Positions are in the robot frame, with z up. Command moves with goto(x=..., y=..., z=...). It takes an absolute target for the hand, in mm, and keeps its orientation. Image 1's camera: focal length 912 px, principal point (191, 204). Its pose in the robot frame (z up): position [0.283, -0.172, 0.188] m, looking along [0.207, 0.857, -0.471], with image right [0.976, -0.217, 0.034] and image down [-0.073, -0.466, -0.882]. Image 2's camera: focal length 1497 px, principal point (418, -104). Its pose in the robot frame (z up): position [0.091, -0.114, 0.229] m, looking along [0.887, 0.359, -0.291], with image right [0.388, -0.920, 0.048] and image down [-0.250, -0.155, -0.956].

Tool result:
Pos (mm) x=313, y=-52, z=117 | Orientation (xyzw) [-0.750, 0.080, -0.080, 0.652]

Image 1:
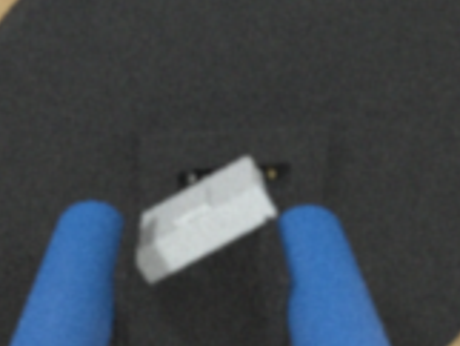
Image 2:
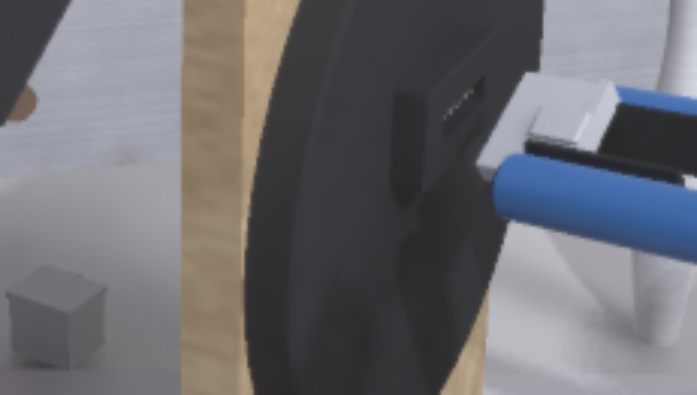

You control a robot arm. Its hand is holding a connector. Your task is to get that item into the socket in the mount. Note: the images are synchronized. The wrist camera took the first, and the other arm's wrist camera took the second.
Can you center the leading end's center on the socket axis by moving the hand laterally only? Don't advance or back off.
goto(x=322, y=-52, z=114)
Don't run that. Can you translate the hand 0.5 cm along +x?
goto(x=318, y=-52, z=117)
